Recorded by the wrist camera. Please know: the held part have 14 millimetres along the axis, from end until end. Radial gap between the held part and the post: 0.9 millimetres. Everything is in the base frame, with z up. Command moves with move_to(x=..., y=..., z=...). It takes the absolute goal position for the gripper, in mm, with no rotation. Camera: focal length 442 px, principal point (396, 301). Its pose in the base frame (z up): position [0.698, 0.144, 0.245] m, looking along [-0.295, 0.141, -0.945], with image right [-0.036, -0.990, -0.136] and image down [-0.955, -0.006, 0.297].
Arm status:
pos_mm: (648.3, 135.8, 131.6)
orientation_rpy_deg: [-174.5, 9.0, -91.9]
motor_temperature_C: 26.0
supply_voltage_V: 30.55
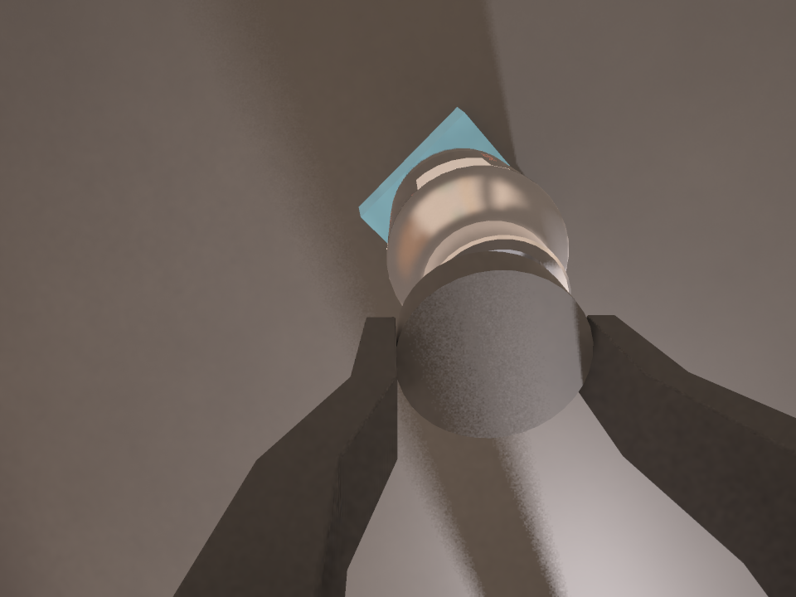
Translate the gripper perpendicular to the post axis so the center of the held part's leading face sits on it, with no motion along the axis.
move_to(x=649.9, y=129.1, z=131.0)
